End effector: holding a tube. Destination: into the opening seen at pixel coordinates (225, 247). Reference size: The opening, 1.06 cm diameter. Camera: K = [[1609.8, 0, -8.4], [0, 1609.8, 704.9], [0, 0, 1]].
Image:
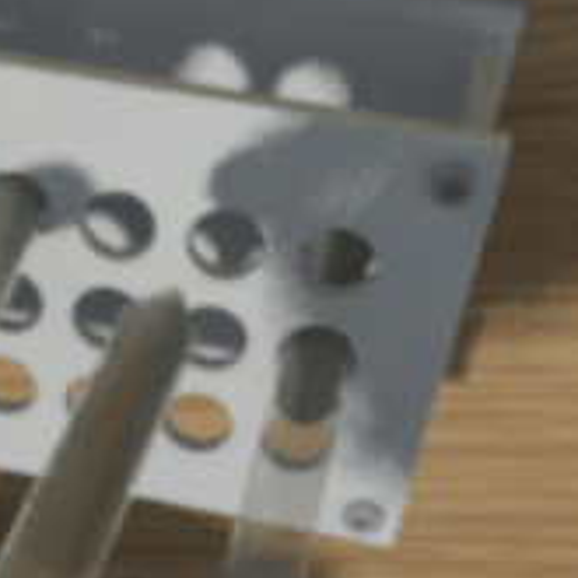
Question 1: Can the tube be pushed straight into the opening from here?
No. Swing the tube's back end 3 degrees to the right, pivoting on its leading end. Move the tube 4.3 mm to the right and 5.9 mm further from the camera. Then guide it straight in.
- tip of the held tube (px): (174, 295)
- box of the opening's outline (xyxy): [186, 210, 264, 281]
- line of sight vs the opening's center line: 31 degrees
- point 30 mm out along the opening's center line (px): (184, 373)
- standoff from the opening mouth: 23.6 mm
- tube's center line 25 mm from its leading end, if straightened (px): (131, 414)
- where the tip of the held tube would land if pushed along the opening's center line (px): (207, 198)
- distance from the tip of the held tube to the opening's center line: 7.3 mm
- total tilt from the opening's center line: 3 degrees
